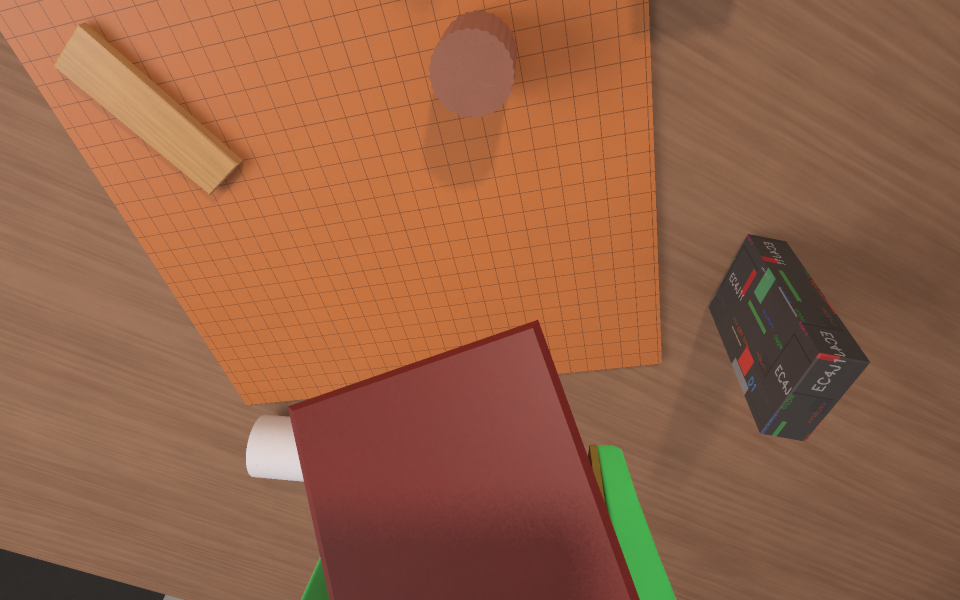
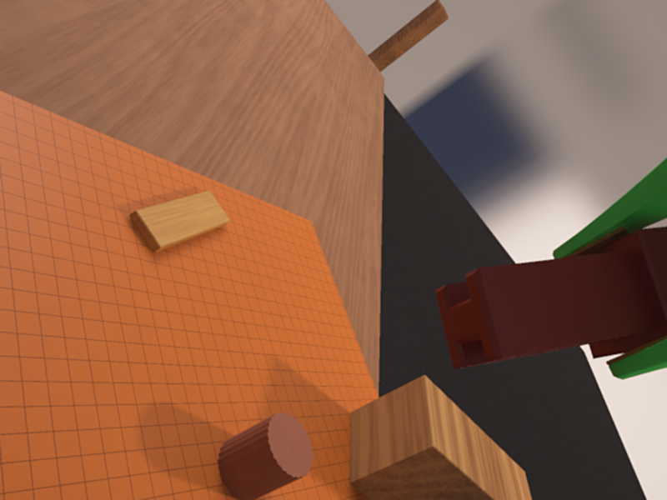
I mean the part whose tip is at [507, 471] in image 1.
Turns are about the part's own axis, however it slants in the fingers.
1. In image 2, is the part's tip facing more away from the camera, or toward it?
toward
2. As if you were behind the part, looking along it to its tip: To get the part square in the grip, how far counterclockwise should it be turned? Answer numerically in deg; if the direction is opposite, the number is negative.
-18
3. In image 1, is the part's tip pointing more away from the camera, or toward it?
away
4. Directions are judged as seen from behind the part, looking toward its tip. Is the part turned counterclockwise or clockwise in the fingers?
counterclockwise
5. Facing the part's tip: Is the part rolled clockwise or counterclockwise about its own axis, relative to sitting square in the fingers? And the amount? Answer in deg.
clockwise, 18°
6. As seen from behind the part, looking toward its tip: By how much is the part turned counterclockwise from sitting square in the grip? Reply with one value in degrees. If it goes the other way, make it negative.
18
